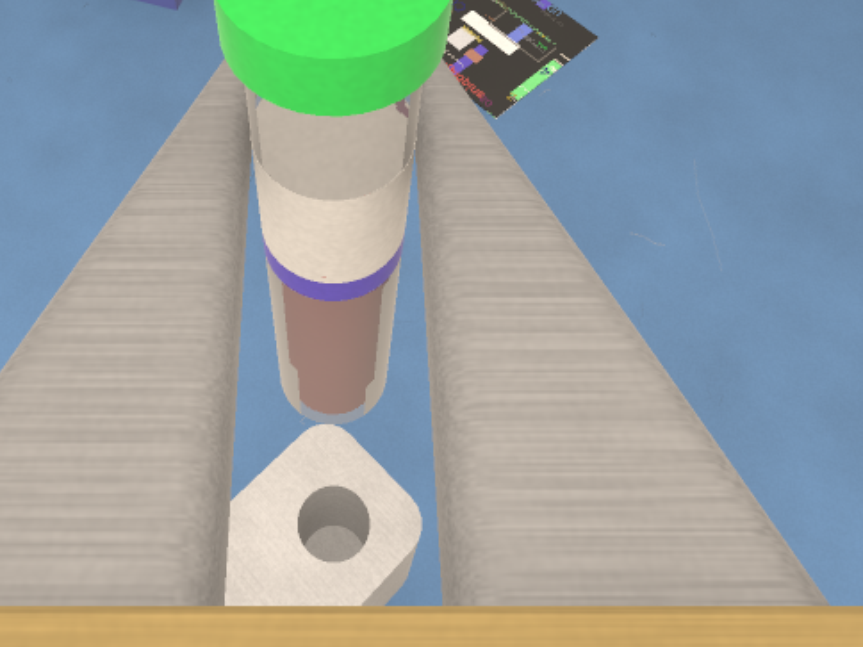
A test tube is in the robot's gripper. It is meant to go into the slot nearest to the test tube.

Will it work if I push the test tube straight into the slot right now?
Yes. It's lined up and straight, so guide it straight in.
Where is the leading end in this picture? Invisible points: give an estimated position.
(333, 374)
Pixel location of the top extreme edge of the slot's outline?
(333, 485)
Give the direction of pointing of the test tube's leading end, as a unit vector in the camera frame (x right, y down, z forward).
[0.00, 0.59, 0.81]
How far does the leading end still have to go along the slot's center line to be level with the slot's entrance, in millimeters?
Can't tell exactly when looking along the axis: about 71 to 95 mm. A side view would help.
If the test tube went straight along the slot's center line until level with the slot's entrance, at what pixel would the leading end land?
(333, 524)
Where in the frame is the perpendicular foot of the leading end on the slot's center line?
(333, 372)
